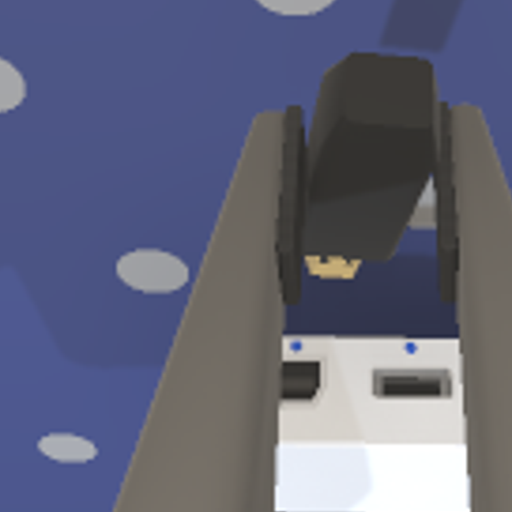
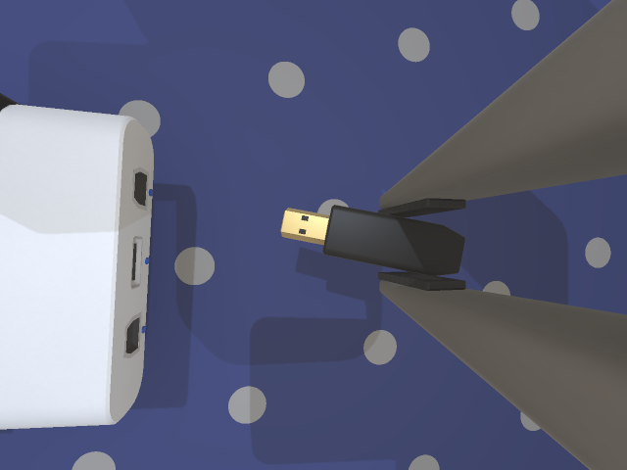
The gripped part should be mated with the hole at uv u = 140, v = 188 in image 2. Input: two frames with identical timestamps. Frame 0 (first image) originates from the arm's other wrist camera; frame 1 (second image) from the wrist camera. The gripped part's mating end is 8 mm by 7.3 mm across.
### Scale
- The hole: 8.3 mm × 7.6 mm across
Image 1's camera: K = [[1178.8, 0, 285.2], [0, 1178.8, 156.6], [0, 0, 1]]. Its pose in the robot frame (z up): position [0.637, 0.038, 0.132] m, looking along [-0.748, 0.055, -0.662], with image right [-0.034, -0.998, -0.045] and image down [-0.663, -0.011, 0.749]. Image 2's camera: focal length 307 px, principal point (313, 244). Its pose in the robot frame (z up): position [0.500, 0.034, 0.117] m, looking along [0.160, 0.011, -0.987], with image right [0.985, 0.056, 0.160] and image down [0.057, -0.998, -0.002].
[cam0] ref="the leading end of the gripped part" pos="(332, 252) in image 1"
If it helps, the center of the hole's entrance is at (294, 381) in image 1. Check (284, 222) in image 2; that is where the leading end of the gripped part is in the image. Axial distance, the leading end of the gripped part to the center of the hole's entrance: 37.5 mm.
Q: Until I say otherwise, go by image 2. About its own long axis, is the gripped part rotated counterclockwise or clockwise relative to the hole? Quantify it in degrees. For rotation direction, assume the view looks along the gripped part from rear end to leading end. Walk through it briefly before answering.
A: Across its leading end, its midline runs from (282, 236) to (287, 207)
Matched to the hole, that would run from (282, 236) to (287, 207)
So it's rolled about 0°
So: 0°

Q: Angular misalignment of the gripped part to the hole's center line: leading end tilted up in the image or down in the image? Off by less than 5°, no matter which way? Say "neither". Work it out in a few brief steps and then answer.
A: Leading end at (284, 222)
30 mm back along its center line: (395, 243)
If it were straight, that would be at (389, 228)
The difference has a component of 12.9 px down in the image
At about 3.62 px/mm, that's 12.9 / 3.62 = 3.6 mm
Its rear end leans asin(3.6 / 30) = 7° that way, so its leading end points up in the image
So: Up

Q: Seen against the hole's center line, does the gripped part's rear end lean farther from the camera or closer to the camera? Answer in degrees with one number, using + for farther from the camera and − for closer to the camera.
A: -15

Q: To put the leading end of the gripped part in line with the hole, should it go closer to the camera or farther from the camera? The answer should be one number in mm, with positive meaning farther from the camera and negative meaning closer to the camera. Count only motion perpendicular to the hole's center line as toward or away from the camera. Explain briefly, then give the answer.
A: Image 2: leading end at (284, 222), hole at (140, 188)
Image 1: leading end at (332, 252), hole at (294, 381)
Let g be the gap along the axis, d the offset away from image 2's camera, and s the offset downward in image 2
s ≈ 6.5 mm
In image 2 it looks 34.2 mm out along the axis: 0.94 g + 0.35 d - 0.01 s = 34.2
In image 1 it looks 17.1 mm out along the axis: 0.51 g + 0.86 d + 0.01 s = 17.1
Solving: g = 37.3 mm, d = -2.3 mm
So: 2.3

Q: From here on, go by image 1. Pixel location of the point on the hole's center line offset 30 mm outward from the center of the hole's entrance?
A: (287, 273)

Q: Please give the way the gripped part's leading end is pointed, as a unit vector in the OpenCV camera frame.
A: [-0.10, 0.45, 0.89]

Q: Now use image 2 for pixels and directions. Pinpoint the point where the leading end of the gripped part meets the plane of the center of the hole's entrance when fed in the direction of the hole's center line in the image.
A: (136, 213)

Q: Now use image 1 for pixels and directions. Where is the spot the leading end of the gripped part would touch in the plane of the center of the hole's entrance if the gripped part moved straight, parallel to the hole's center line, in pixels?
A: (335, 391)

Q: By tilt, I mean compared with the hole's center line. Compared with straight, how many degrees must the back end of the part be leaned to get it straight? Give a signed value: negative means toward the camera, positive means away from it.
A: +15°

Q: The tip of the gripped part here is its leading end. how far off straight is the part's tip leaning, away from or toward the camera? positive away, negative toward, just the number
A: +15°
